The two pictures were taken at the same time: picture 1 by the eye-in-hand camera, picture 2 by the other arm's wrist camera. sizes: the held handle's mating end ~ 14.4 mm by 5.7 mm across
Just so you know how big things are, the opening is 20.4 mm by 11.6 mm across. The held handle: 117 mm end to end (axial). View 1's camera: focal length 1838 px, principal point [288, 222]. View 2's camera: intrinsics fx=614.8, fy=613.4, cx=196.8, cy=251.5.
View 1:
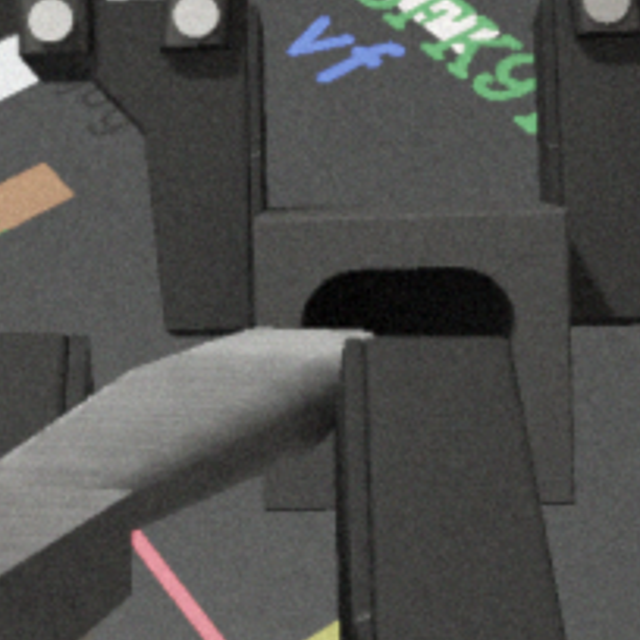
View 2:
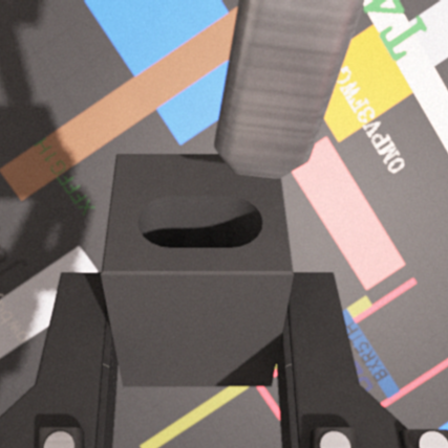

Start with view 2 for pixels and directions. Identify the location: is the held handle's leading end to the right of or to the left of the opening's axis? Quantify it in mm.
9 mm right

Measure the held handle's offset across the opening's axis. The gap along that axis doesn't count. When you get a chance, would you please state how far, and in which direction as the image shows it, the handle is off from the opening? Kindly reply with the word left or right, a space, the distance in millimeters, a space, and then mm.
right 9 mm

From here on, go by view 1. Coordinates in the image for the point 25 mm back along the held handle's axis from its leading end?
[268, 383]

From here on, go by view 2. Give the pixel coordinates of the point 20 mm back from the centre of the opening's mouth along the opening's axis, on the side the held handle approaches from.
[201, 123]

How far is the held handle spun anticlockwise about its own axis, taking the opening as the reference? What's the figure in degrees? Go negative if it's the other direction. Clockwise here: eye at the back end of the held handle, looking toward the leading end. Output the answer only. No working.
-3

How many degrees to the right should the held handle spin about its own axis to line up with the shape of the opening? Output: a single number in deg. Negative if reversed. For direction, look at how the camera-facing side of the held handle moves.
3

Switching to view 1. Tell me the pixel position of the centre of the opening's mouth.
[408, 329]

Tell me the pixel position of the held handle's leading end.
[313, 358]

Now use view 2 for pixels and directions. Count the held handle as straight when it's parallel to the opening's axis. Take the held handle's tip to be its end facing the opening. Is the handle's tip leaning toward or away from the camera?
It's leaning away from the camera.

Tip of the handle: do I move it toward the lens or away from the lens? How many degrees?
Toward the lens, 2°

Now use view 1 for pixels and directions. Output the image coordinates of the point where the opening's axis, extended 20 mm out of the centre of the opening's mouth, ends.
[414, 352]

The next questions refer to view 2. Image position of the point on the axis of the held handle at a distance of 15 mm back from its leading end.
[278, 88]

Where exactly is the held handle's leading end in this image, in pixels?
[257, 168]

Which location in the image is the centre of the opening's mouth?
[200, 221]

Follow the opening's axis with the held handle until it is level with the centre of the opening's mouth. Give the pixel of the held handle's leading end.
[252, 215]

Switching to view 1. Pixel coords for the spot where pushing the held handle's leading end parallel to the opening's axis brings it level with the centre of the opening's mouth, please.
[316, 346]

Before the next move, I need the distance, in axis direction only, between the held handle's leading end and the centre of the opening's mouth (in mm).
10

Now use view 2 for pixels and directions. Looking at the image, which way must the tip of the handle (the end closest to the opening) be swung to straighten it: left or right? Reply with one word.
right

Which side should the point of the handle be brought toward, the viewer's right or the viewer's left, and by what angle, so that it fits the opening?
The viewer's right, 6°

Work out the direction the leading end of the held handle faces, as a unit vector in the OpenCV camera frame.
[-0.11, 0.61, 0.79]

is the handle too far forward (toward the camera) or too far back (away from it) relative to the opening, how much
too far back, 2 mm

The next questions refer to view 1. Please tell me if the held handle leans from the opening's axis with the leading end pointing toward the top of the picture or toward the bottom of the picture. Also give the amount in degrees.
2° down

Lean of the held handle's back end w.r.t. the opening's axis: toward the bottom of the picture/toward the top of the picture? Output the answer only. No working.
up
